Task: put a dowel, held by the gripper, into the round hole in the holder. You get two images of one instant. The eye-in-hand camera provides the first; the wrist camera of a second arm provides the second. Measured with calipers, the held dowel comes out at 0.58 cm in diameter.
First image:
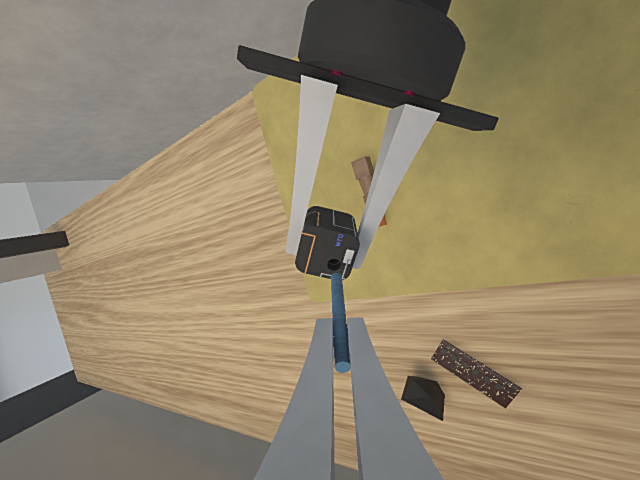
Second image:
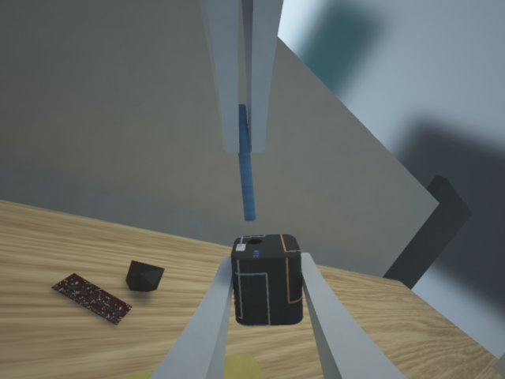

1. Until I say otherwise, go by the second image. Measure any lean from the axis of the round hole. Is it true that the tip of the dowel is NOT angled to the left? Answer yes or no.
yes
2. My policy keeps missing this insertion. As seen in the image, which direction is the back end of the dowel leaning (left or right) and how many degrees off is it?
Left, 2 degrees
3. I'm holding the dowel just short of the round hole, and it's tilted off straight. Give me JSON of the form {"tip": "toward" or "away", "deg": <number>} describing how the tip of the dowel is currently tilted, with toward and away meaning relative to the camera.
{"tip": "toward", "deg": 2}
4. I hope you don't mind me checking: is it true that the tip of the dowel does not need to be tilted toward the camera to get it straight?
Yes
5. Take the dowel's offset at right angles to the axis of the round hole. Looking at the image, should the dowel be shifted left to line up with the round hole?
No
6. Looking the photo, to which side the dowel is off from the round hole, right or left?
Left
